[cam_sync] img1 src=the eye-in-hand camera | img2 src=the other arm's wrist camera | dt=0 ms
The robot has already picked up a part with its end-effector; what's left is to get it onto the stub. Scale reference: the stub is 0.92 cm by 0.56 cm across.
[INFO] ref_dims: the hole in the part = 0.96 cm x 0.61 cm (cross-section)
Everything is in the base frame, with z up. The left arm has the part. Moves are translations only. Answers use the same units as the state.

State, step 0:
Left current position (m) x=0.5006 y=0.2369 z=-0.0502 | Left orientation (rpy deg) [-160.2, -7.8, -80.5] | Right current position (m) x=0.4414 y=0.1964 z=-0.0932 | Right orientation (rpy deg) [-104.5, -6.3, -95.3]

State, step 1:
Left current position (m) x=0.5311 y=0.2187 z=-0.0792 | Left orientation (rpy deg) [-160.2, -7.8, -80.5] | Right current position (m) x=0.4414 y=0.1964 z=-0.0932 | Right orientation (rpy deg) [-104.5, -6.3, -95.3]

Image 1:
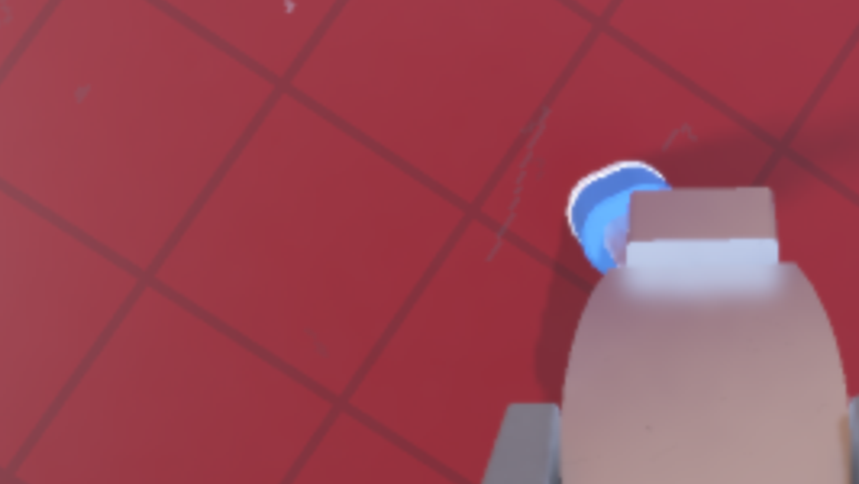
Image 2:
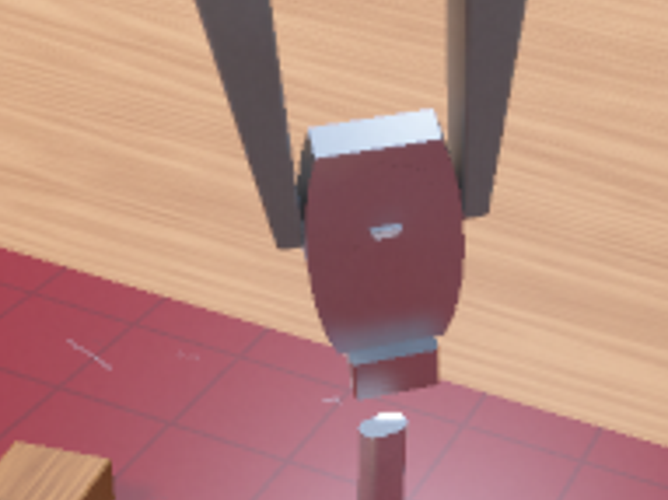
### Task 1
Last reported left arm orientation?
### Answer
[-160.2, -7.8, -80.5]
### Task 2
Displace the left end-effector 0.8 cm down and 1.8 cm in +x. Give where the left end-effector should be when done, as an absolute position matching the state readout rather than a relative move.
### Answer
x=0.5491 y=0.2187 z=-0.0872
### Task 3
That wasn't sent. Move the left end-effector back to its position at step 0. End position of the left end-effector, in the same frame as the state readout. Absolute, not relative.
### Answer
x=0.5006 y=0.2369 z=-0.0502
